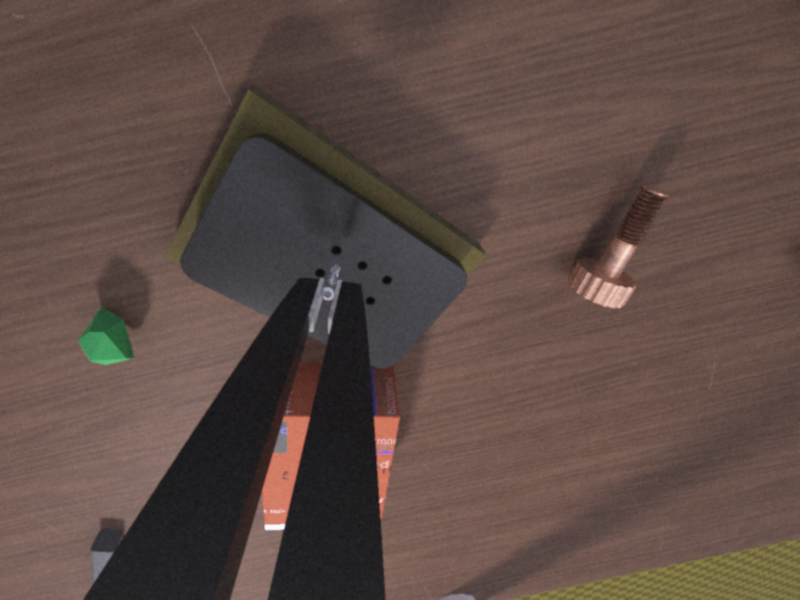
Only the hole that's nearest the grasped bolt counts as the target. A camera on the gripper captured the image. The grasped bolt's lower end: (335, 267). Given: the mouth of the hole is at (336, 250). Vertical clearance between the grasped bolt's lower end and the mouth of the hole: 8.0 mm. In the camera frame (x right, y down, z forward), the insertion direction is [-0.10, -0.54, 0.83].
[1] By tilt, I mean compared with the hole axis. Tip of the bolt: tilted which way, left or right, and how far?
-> 5° to the right
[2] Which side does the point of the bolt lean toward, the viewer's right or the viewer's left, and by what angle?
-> The viewer's right, 5°
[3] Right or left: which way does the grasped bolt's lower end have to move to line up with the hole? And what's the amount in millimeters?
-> Left, 0.2 mm
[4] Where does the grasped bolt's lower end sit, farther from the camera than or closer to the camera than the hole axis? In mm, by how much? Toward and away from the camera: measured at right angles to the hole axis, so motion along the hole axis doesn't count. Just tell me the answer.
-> Farther, 3.5 mm
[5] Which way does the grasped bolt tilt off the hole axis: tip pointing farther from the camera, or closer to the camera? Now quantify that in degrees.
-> Farther, 9°
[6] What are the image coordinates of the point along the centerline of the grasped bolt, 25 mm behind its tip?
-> (328, 293)
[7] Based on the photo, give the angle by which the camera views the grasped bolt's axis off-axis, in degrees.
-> 20°
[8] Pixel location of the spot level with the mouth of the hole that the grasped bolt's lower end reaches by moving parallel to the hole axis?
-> (336, 258)
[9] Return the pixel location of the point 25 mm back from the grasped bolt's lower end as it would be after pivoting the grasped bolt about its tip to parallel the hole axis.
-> (333, 303)
